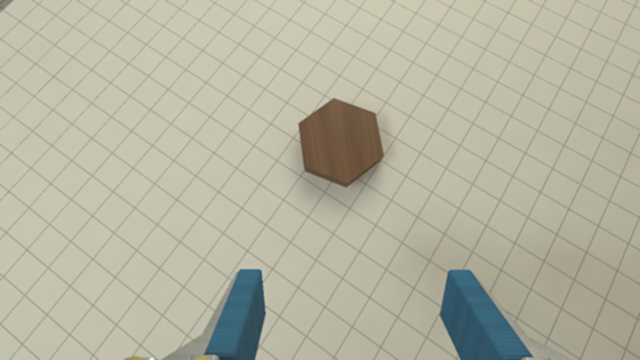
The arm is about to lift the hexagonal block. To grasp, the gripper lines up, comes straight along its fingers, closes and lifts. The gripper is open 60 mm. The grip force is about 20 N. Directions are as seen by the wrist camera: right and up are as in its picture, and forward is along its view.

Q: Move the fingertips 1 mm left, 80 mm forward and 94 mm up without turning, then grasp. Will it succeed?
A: No.
